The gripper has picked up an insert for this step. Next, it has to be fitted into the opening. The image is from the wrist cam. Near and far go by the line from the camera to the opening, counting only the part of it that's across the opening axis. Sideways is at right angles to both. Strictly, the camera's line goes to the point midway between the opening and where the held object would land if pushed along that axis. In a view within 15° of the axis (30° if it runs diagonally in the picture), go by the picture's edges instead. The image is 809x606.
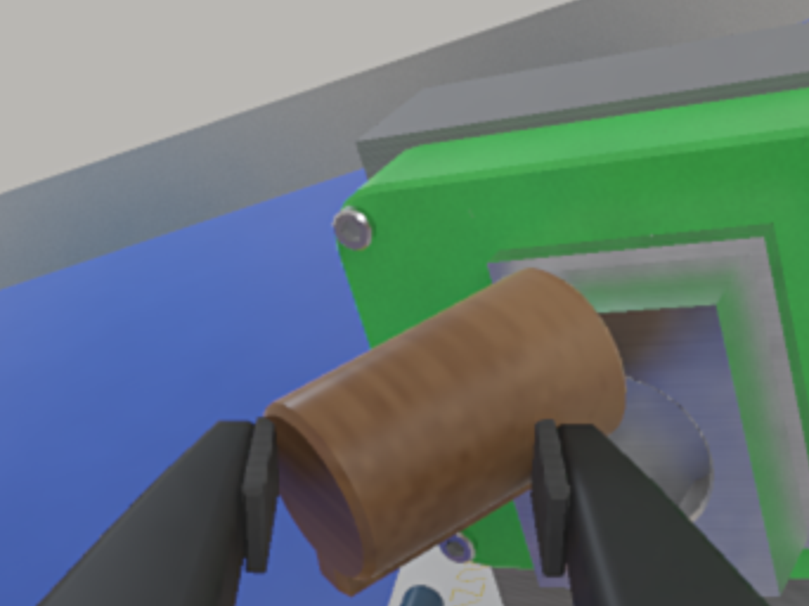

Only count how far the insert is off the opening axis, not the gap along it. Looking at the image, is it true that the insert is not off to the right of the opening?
Yes
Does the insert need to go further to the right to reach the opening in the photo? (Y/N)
Y
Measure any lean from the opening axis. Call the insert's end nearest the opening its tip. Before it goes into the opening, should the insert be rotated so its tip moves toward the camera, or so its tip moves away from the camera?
It should be rotated so its tip moves away from the camera.
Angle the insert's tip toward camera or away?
away
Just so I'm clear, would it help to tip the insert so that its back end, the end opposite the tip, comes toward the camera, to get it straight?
Yes
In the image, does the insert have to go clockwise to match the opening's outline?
No.
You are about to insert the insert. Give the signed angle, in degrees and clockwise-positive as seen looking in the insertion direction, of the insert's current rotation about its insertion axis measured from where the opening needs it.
+17°
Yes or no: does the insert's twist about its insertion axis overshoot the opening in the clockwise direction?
Yes
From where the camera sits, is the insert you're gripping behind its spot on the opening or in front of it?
In front
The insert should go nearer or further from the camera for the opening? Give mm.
Further, 13.1 mm.
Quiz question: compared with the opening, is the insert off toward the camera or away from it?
Toward it
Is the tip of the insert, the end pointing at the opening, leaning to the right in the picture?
Yes
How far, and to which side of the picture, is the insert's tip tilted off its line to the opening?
20° to the right
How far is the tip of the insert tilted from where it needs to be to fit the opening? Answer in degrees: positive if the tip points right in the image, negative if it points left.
+20°
